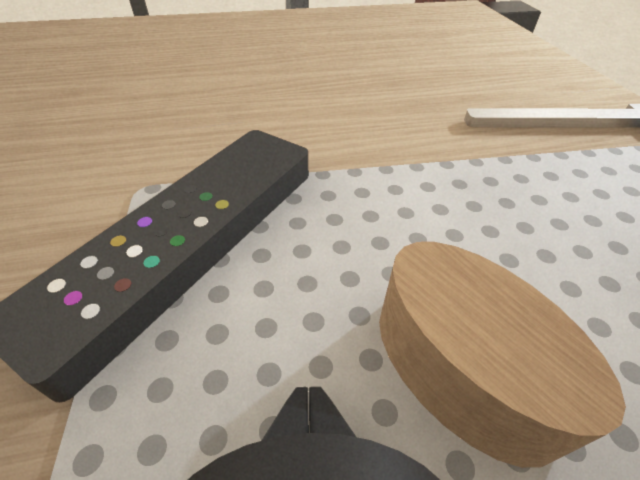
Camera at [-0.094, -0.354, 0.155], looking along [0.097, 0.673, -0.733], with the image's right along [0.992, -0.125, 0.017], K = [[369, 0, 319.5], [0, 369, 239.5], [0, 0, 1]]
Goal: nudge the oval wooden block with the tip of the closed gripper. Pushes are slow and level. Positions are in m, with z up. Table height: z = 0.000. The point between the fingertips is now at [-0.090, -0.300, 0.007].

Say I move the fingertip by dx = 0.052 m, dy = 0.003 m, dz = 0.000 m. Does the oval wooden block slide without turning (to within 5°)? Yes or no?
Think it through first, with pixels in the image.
The push goes from [308, 393] to [433, 369].
In the image, it goes mostly right.
The center of mass is at [475, 346]. Projected to the push's height, it's at [465, 360].
The push's line passes through the center of mass.
Pushing right, through the center of mass, slides it with almost no turn.
Answer: Yes
